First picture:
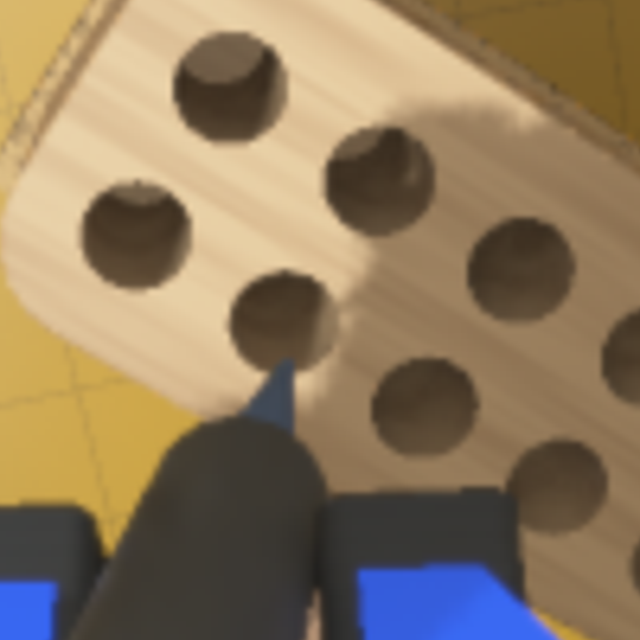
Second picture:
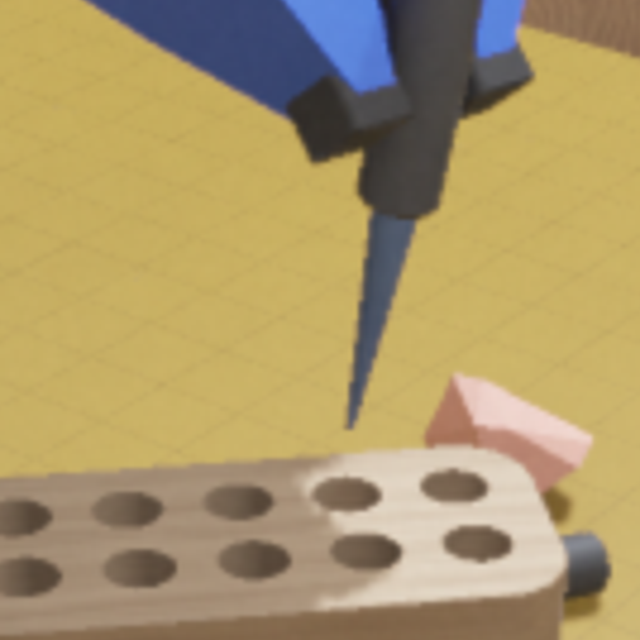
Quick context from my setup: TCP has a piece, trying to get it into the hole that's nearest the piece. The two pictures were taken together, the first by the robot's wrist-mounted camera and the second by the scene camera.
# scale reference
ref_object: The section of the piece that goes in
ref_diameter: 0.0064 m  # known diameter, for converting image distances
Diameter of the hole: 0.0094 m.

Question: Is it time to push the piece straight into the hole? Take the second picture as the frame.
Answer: Not yet. Swing the piece's rear end 9 degrees left and 3 degrees closer to the camera, pivoting on its tip. Then slide it straight in.
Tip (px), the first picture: (286, 365)
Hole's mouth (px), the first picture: (284, 323)
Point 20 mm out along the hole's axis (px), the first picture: (302, 407)
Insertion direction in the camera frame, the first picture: [-0.07, -0.38, 0.92]
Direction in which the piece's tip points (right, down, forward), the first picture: [0.08, -0.31, 0.95]
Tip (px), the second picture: (349, 427)
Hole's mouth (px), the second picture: (347, 494)
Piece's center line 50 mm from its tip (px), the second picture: (425, 63)
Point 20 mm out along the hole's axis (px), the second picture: (350, 359)
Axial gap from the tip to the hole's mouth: 10 mm
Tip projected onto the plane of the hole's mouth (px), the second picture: (348, 491)
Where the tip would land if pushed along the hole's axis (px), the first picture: (278, 328)
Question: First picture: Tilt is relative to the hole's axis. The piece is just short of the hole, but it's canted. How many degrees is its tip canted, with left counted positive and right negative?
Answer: -8°
